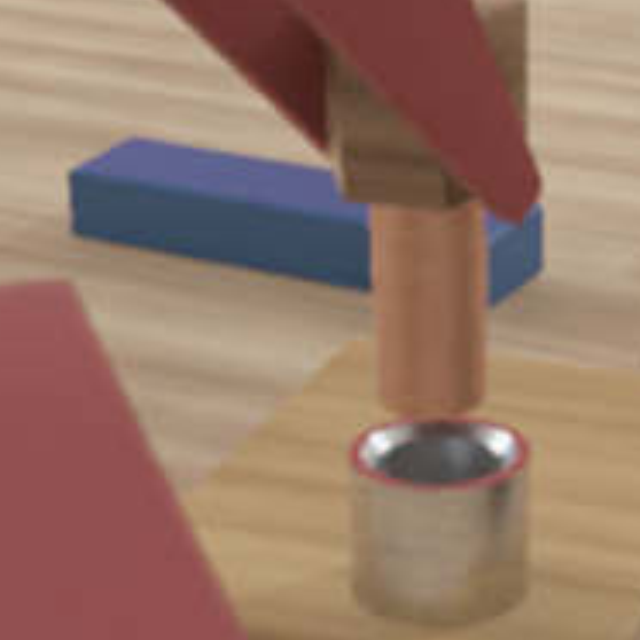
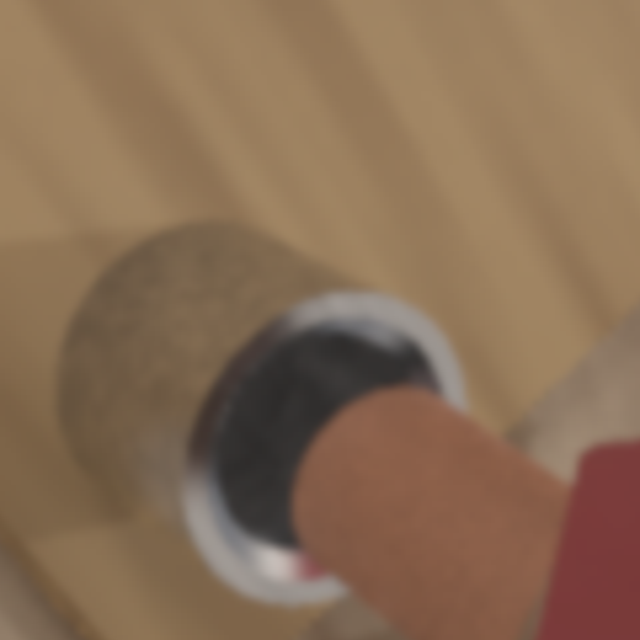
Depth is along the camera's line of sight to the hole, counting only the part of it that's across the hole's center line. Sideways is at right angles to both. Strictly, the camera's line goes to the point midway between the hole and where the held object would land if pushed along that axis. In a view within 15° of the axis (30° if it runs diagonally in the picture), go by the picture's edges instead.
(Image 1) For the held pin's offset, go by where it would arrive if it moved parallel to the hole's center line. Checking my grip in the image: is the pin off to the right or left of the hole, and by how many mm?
Left, 0.7 mm

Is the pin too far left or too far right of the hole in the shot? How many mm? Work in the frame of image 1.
Left, 0.7 mm

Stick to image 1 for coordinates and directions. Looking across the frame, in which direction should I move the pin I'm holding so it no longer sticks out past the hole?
To the right.

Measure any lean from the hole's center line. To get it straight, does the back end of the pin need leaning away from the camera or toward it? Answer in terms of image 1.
Away from the camera

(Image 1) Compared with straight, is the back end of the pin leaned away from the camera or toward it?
Toward the camera

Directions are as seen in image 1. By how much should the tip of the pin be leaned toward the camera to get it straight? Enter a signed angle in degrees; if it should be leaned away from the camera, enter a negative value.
3°
